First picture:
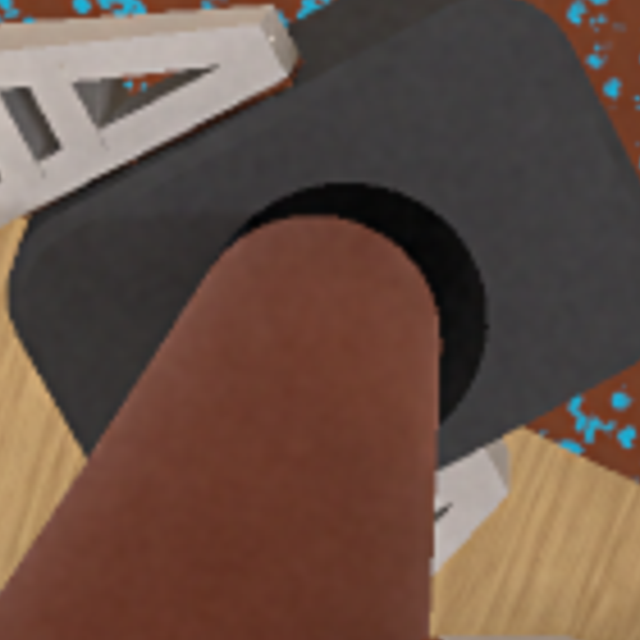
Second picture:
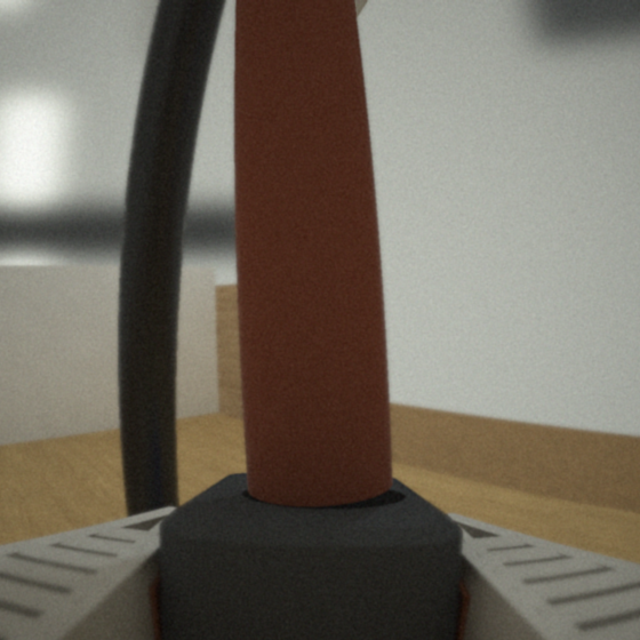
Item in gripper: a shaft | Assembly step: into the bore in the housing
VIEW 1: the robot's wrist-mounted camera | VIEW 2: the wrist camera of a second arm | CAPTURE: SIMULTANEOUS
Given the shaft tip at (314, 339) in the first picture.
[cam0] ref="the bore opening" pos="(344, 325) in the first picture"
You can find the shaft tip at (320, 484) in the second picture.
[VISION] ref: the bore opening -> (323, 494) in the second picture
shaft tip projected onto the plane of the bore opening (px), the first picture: (312, 334)

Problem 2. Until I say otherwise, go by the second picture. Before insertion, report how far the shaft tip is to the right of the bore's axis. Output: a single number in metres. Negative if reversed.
-0.0006

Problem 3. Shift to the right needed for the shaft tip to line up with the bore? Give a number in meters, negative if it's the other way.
0.0006
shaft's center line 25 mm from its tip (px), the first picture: (290, 417)
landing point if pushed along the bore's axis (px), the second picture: (319, 497)

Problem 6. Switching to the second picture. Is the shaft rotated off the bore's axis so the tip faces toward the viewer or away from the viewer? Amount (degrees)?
7° away
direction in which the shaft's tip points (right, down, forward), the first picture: [0.15, 0.00, 0.99]
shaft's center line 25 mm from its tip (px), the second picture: (311, 313)

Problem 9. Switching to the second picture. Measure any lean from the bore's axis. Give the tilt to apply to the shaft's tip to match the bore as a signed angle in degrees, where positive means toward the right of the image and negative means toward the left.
-4°

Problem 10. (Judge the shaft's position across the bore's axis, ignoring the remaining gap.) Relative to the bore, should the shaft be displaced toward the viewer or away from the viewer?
Away from the viewer
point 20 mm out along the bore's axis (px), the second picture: (326, 364)
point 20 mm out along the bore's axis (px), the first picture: (367, 385)

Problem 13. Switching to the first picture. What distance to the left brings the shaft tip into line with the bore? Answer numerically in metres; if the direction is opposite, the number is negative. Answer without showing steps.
-0.0026

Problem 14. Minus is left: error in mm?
-2.6 mm

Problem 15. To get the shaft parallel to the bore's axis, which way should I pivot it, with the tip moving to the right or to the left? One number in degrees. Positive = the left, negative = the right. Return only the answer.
8

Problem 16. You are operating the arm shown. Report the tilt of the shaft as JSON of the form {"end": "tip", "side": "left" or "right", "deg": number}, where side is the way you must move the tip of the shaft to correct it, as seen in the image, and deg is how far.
{"end": "tip", "side": "left", "deg": 8}
